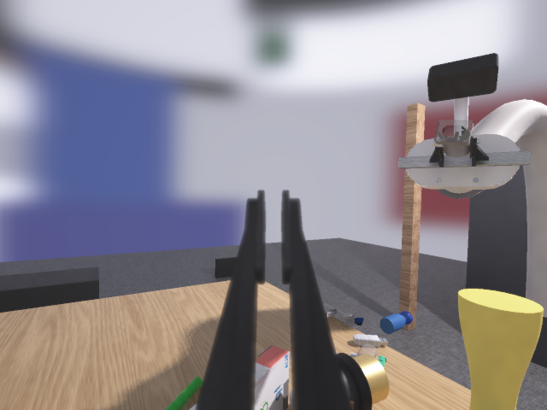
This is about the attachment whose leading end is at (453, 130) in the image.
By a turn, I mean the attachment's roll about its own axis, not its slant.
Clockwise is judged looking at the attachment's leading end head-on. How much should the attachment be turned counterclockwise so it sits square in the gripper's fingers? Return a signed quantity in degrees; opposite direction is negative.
8
